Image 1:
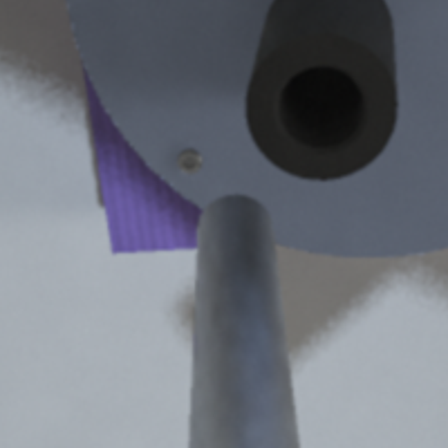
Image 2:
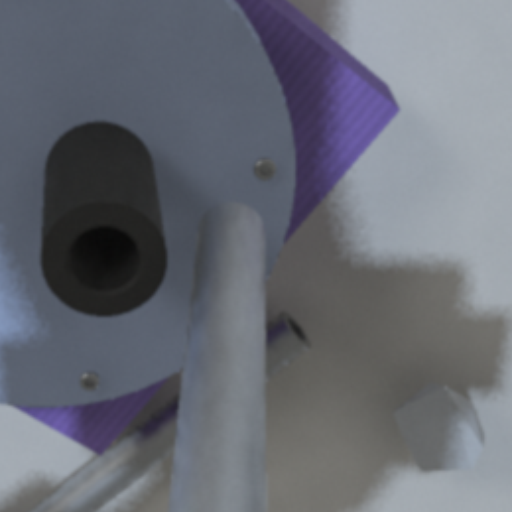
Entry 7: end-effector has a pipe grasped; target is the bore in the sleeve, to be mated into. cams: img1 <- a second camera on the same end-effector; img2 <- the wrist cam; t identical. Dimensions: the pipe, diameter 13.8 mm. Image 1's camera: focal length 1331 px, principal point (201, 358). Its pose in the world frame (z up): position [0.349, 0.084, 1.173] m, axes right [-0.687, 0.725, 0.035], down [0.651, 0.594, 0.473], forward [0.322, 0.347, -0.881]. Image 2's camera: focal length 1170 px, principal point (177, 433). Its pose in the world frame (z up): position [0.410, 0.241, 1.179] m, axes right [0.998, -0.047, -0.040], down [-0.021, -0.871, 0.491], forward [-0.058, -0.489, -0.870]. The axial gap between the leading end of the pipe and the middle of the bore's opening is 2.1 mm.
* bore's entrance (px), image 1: (321, 109)
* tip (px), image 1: (235, 230)
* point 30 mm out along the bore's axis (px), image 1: (314, 172)
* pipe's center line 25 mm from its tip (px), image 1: (237, 279)
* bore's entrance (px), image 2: (104, 261)
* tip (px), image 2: (231, 233)
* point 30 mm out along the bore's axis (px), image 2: (108, 332)
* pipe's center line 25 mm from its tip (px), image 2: (228, 289)
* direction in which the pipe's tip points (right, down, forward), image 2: [0.06, -0.56, 0.83]
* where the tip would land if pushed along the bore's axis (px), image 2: (229, 229)
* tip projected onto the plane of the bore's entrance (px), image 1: (236, 226)
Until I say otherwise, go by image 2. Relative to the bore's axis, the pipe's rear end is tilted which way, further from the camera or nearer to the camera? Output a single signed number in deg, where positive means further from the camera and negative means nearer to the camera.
-1
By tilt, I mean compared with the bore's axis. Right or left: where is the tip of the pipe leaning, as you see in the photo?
right
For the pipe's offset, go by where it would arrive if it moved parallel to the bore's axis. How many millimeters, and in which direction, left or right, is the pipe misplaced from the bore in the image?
27 mm, right
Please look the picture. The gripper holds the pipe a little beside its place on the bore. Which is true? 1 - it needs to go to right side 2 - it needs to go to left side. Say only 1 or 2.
2
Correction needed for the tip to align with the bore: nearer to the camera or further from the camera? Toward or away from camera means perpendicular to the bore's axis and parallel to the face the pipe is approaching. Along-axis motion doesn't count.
further
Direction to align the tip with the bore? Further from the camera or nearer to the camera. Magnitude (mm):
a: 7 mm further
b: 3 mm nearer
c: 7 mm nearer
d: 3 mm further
d
